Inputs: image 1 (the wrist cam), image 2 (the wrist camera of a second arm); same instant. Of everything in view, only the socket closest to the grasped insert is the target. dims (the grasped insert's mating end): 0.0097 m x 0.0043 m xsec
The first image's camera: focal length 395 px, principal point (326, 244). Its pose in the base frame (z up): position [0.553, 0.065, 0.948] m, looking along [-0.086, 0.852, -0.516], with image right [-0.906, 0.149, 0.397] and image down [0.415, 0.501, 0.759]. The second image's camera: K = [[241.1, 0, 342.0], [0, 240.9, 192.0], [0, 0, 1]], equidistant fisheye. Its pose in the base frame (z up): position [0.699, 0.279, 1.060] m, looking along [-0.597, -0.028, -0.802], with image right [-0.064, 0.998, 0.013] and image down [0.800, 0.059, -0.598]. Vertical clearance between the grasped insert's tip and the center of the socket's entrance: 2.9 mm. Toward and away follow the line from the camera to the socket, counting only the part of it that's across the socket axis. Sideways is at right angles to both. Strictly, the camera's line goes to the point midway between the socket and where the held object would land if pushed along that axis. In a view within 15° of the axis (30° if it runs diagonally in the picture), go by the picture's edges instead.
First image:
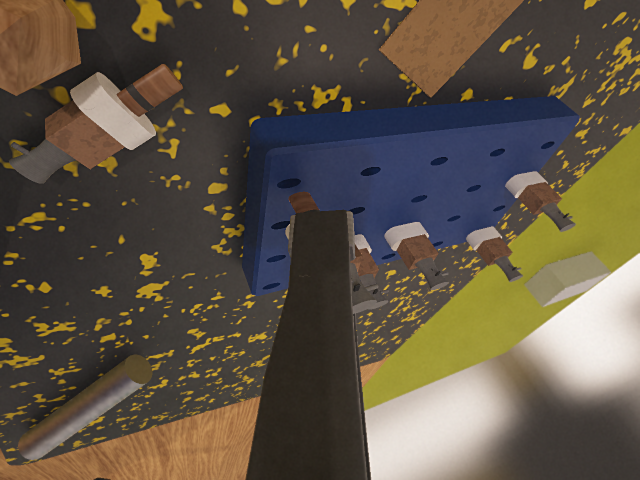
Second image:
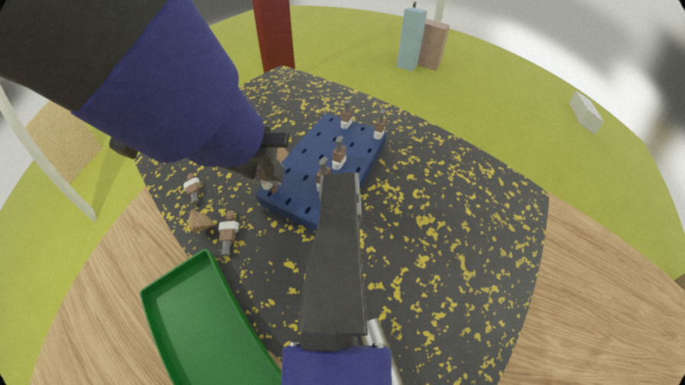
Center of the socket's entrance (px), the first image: (289, 183)
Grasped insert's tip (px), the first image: (298, 195)
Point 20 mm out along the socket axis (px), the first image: (307, 219)
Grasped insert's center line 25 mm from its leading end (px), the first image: (322, 238)
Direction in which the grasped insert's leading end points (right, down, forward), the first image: [-0.41, -0.72, 0.56]
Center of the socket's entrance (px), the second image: (270, 193)
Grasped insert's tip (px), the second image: (274, 190)
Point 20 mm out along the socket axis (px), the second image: (266, 182)
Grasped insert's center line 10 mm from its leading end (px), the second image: (272, 185)
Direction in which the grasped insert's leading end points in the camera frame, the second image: [0.05, 0.62, 0.79]
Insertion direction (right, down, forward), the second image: [-0.01, 0.60, 0.80]
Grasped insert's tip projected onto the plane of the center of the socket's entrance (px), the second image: (275, 192)
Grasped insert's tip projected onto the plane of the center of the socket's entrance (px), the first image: (296, 191)
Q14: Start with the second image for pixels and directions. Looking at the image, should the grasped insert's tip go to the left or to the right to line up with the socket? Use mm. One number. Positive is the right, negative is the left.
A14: -6.4
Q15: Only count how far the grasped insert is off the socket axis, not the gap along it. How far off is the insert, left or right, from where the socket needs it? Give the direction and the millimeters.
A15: 6.4 mm right
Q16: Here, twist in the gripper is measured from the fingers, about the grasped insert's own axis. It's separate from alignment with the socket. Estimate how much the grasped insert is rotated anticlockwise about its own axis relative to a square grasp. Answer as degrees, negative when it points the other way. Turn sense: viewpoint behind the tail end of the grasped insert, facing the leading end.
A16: -15
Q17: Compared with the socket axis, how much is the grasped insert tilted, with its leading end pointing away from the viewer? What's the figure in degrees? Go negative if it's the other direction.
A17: -3
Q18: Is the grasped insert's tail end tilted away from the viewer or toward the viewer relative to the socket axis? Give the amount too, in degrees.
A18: 3 deg away
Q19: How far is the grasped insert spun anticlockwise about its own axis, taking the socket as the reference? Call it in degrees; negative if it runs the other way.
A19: 3
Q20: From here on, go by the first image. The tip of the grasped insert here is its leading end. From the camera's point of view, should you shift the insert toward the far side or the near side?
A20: The near side
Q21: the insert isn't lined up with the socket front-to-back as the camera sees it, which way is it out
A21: back, away from the camera
